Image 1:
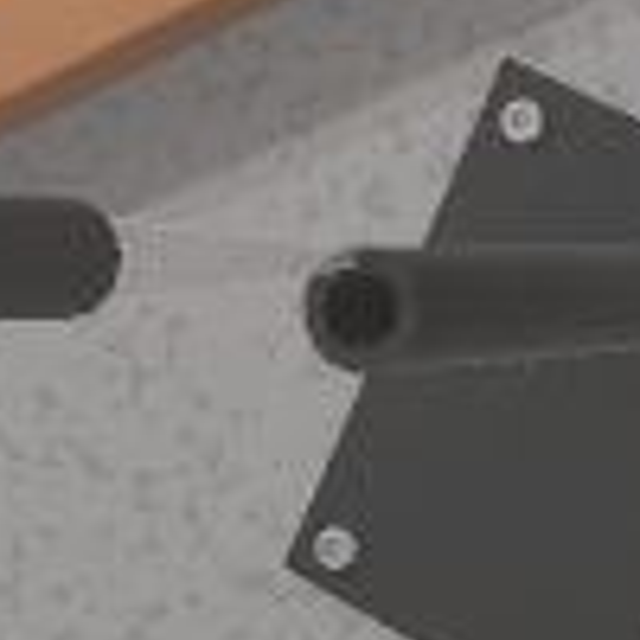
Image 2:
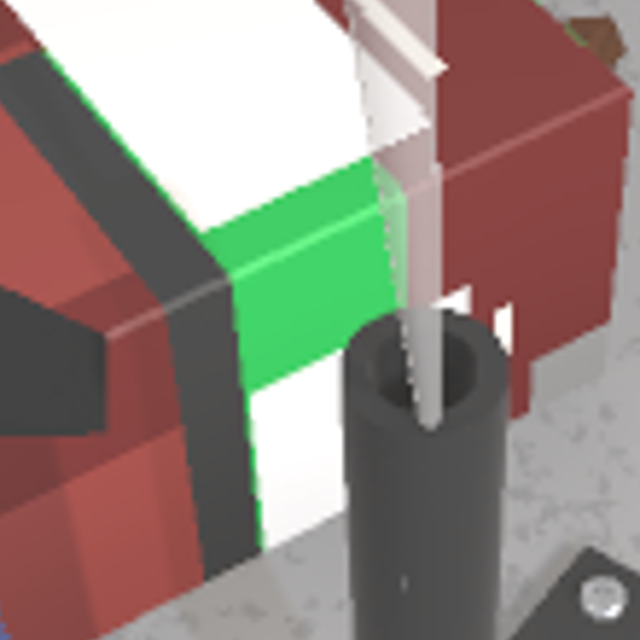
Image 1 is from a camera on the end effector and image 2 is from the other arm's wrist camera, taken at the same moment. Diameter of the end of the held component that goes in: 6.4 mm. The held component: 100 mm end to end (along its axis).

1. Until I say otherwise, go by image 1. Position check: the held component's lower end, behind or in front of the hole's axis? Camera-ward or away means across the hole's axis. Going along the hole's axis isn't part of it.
behind
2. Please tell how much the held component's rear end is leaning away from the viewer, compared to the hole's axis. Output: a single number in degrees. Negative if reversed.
-3
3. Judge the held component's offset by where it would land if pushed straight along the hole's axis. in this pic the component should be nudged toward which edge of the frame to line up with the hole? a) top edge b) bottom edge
b
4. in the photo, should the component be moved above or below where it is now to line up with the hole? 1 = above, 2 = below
2
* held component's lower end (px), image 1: [349, 260]
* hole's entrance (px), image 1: [360, 309]
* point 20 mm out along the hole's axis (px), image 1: [253, 313]
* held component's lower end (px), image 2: [428, 419]
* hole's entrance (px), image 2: [424, 369]
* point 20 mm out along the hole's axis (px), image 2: [424, 131]
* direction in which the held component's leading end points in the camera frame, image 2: [0.08, 0.59, 0.80]
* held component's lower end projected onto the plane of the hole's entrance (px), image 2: [428, 421]
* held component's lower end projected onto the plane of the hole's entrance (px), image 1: [350, 260]
